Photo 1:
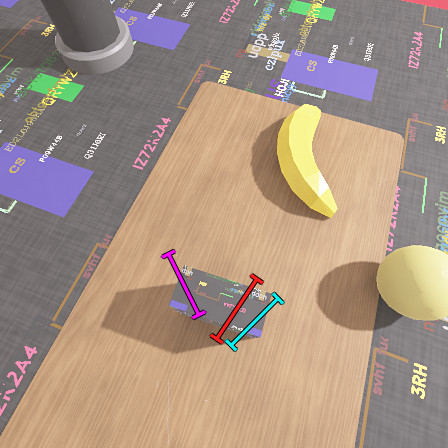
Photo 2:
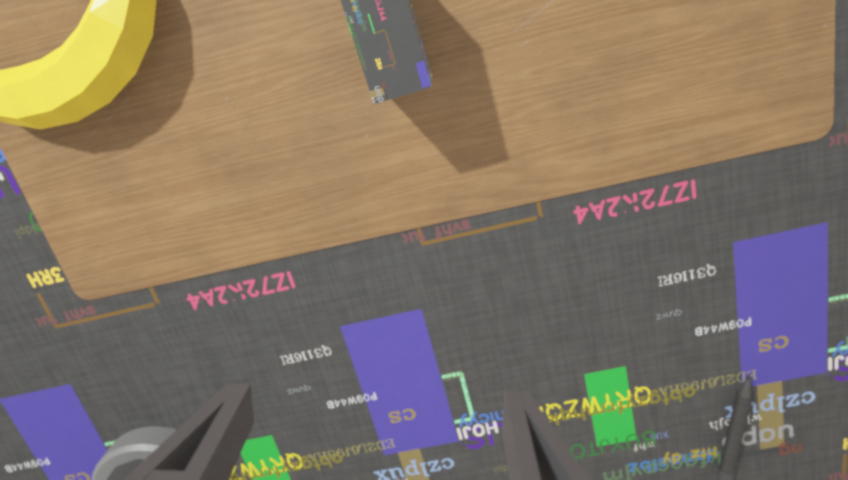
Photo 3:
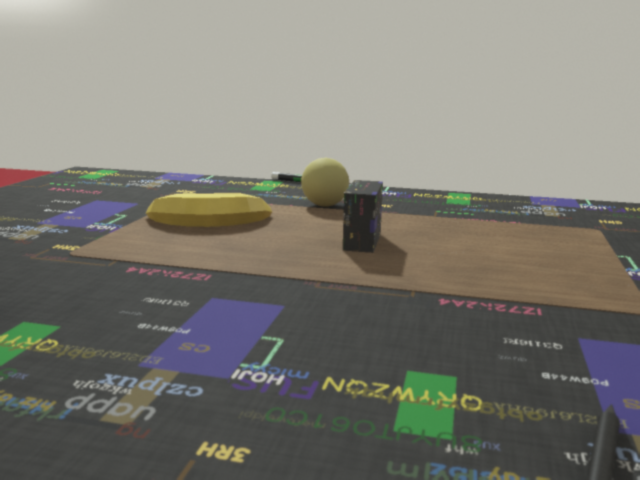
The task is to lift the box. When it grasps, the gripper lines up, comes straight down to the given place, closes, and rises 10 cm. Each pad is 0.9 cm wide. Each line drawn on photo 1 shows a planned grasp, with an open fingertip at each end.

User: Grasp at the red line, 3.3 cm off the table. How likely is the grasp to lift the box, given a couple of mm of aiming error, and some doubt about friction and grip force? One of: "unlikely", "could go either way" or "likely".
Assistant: likely
